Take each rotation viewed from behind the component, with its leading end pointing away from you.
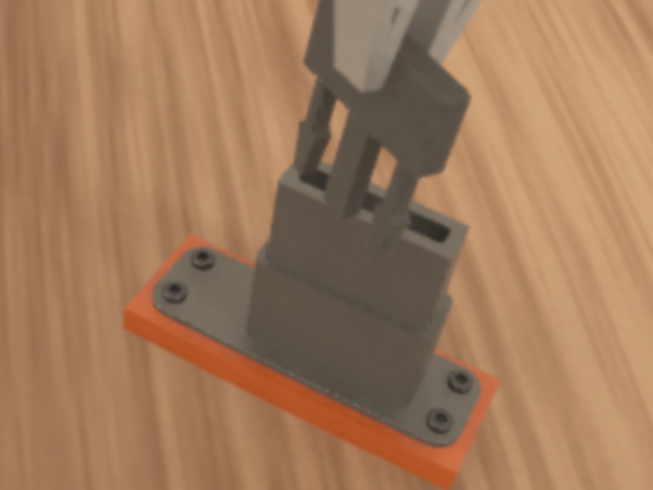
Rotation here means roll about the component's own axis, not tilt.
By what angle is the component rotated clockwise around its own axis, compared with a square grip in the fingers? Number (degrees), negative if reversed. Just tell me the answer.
+2
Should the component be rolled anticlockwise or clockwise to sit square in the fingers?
Anticlockwise
